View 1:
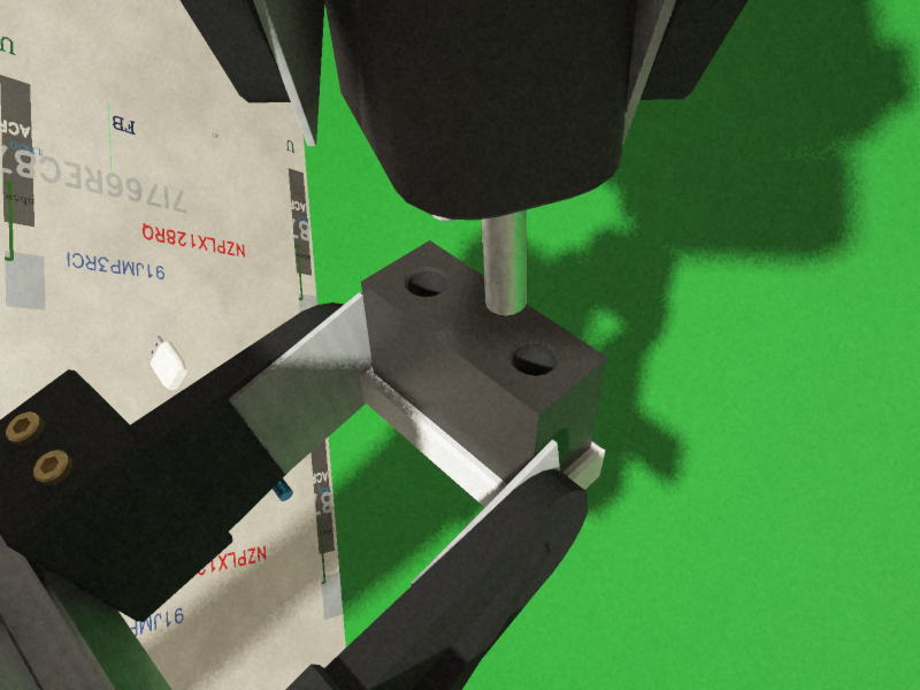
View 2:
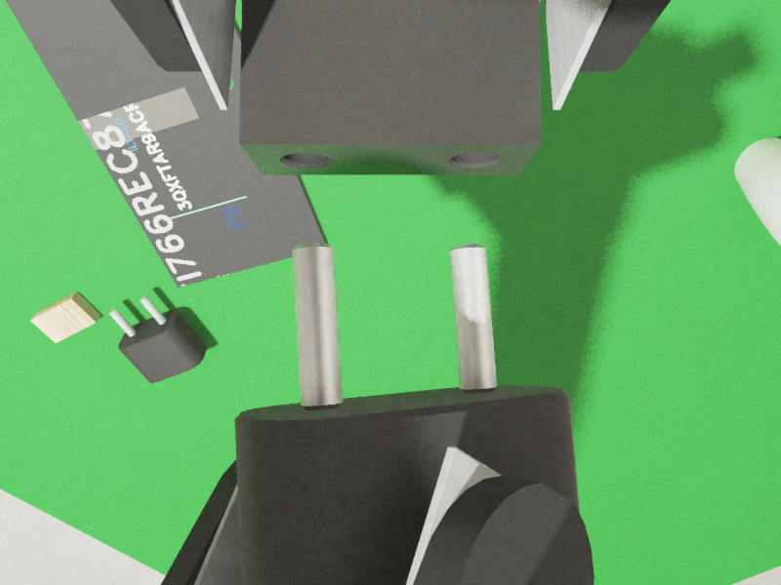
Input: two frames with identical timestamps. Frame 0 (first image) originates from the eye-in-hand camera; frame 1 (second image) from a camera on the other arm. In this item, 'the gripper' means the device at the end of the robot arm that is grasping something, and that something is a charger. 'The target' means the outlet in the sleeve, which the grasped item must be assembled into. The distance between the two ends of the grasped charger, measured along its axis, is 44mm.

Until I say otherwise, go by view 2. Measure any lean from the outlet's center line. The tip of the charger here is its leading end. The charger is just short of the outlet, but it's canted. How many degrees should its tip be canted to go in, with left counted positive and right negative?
-4°
